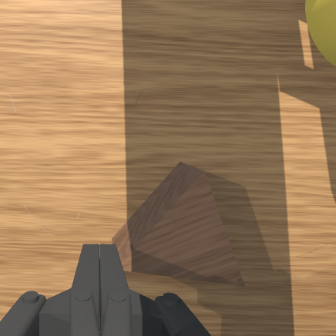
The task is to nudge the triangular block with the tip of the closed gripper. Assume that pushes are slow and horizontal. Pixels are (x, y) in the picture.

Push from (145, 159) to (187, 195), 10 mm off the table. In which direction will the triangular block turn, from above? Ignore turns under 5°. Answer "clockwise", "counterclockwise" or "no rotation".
clockwise
